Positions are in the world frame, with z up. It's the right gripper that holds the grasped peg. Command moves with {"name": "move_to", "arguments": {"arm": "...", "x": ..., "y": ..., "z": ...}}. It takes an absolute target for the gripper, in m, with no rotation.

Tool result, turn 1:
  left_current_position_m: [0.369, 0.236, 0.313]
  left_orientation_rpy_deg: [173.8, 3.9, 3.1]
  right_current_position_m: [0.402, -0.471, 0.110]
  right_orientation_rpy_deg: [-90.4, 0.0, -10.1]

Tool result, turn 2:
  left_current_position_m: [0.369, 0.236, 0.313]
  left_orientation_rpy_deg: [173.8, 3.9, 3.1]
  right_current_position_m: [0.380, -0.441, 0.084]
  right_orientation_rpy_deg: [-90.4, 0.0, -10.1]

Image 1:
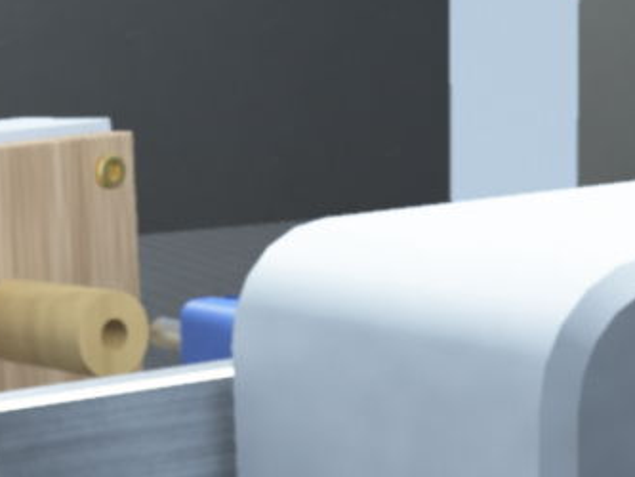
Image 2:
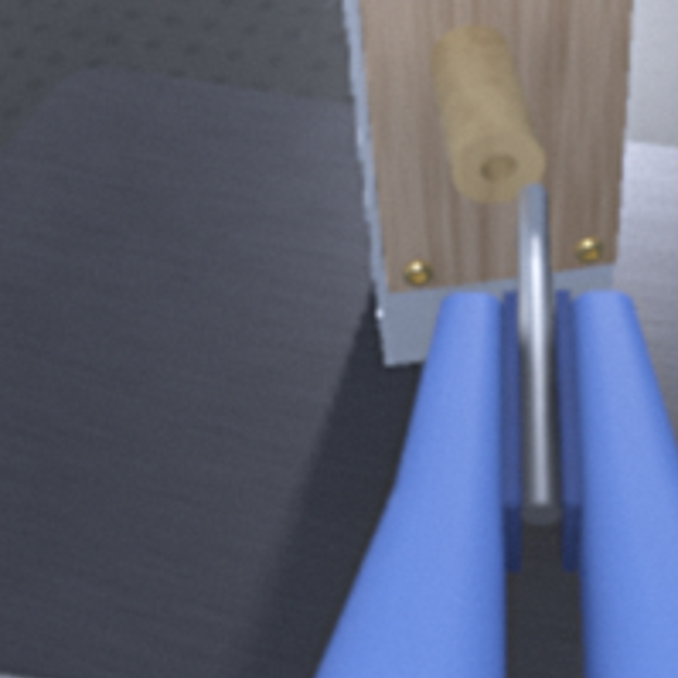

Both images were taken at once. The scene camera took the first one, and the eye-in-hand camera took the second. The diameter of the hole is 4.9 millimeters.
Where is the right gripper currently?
[0.380, -0.441, 0.084]

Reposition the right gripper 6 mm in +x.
{"name": "move_to", "arguments": {"arm": "right", "x": 0.386, "y": -0.441, "z": 0.084}}

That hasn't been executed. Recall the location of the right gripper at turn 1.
[0.402, -0.471, 0.110]
